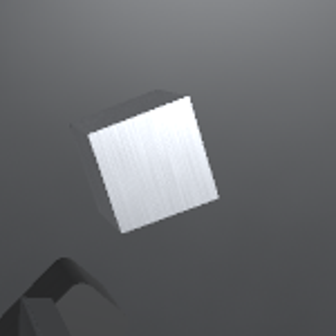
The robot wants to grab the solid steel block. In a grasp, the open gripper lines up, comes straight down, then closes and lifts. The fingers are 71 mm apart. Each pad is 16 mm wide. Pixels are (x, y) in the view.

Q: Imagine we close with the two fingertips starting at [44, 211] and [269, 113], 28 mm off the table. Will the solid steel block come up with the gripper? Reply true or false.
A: false
